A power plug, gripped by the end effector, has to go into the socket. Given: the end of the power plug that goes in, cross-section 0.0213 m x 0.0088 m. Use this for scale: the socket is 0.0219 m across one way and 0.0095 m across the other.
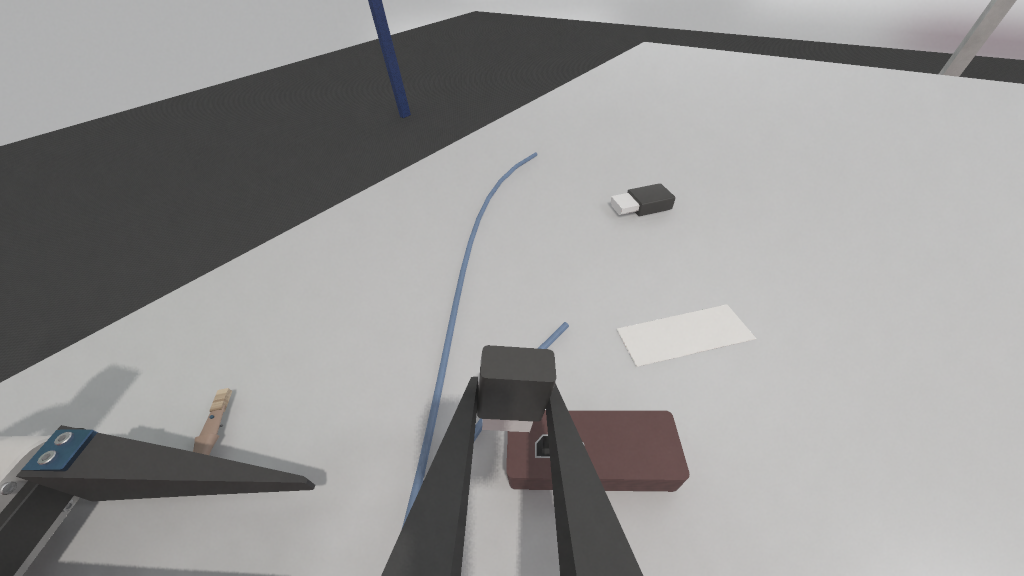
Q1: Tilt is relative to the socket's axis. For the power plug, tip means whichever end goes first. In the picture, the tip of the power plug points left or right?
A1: left
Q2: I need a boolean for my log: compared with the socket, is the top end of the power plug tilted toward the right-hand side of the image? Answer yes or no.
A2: yes
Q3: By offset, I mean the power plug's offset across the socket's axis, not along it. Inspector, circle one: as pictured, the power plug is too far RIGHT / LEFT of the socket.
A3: Left
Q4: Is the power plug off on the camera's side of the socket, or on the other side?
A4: the other side
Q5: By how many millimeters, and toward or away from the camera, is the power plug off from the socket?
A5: 5 mm away from the camera.
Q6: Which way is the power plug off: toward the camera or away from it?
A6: Away from the camera, 5 mm.
